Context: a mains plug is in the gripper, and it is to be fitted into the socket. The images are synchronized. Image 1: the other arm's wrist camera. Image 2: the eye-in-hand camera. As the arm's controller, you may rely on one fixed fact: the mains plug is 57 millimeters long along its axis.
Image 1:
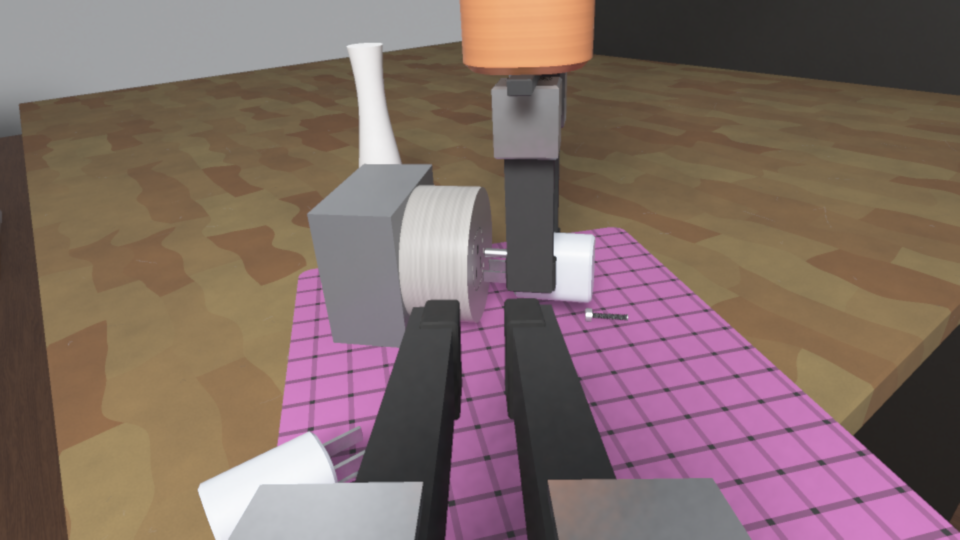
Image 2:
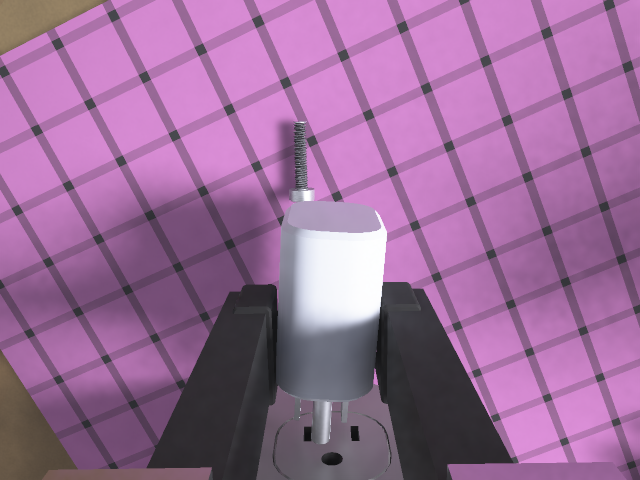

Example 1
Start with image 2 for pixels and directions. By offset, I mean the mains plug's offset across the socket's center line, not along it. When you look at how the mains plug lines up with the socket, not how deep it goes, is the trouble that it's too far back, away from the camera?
Yes
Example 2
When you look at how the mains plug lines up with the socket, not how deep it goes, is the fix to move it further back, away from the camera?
No
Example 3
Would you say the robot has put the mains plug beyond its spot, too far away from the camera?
Yes
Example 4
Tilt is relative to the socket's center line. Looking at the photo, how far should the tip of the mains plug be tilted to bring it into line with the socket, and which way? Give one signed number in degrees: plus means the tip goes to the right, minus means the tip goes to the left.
4°
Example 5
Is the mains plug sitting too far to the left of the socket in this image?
Yes
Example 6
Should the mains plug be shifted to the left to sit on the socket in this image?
No
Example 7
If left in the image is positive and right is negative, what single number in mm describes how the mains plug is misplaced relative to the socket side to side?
+2.9 mm
